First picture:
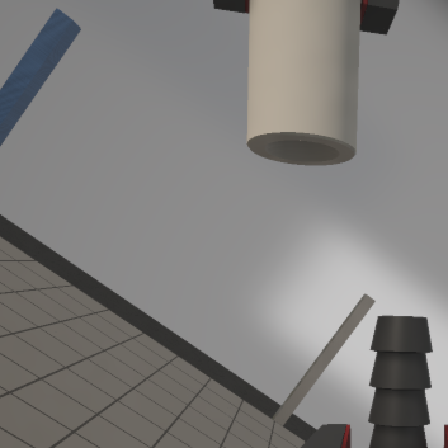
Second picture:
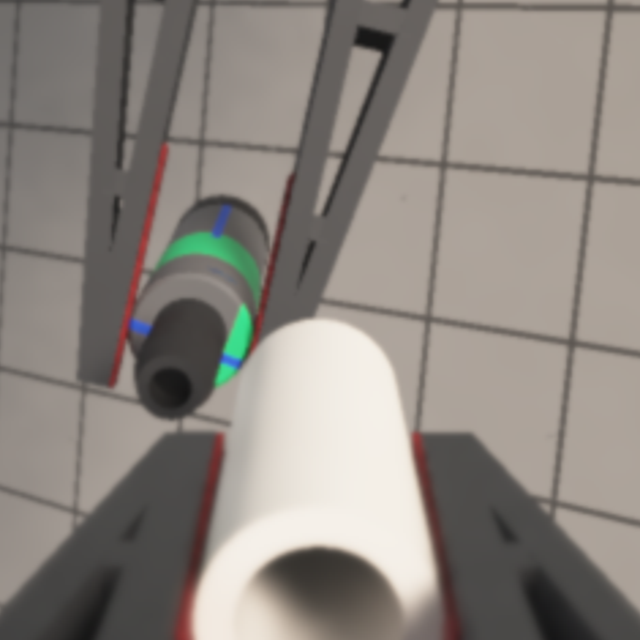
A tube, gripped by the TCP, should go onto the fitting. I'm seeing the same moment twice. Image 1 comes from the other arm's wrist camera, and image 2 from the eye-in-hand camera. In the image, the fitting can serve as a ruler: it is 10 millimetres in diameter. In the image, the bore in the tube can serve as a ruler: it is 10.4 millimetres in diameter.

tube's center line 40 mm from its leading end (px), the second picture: (318, 573)
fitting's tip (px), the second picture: (170, 388)
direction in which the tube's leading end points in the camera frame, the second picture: [0.01, -0.22, 0.97]
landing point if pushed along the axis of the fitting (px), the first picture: (298, 310)
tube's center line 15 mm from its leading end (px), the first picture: (305, 41)
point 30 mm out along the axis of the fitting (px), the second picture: (134, 488)
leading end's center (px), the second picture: (317, 395)
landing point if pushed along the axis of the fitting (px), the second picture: (317, 333)

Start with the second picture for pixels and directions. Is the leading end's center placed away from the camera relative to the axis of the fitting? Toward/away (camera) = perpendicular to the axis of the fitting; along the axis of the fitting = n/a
no

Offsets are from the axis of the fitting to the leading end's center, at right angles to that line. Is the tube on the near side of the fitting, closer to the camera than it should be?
Yes
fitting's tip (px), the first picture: (402, 316)
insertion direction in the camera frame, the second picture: [0.01, -0.24, 0.97]
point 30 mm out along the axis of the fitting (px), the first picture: (408, 125)
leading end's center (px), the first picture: (302, 151)
